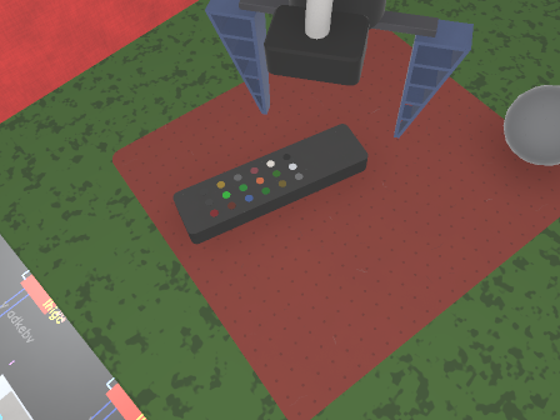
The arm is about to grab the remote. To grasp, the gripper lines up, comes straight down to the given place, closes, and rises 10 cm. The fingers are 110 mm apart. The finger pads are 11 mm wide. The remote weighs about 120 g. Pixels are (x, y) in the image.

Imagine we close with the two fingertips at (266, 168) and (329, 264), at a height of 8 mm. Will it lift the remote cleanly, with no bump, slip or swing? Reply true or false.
false
